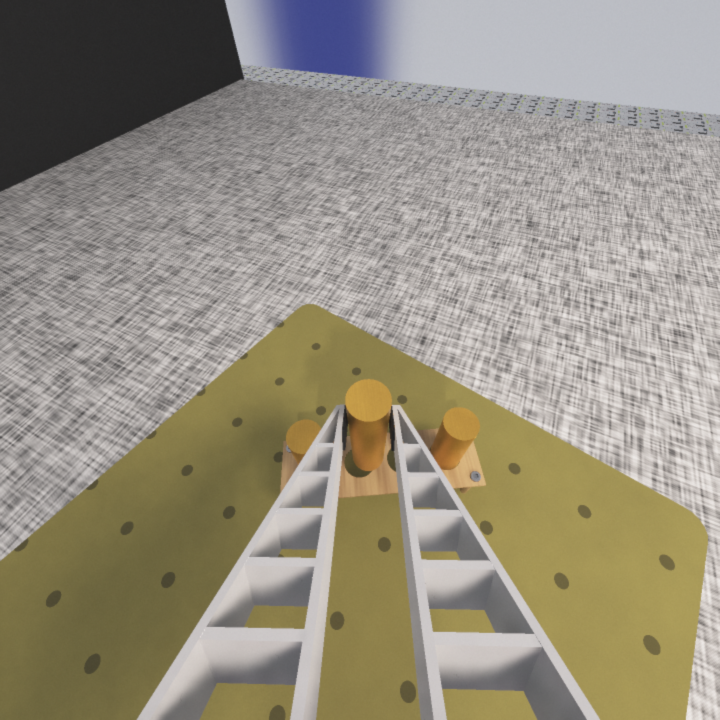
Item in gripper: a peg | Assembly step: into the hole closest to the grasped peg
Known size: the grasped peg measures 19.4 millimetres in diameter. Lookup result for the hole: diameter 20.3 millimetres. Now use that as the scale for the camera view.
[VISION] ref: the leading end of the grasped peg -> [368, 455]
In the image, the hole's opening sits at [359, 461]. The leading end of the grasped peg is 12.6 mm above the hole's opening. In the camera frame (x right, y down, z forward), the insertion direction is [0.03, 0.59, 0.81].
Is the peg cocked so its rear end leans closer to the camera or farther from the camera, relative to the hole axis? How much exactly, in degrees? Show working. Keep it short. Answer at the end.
If it were straight, the peg would be seen about 20° from end-on
It's seen about 16° from end-on
Its rear end leans 20 - 16 = 4° closer to the camera, so its lower end points farther from the camera
=> Closer, 4 degrees
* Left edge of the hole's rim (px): [344, 462]
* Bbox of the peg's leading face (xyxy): [352, 440, 383, 471]
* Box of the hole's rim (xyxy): [344, 446, 374, 477]
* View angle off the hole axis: 19 degrees
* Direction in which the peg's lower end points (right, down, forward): [0.02, 0.54, 0.84]
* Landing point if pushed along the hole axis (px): [368, 461]
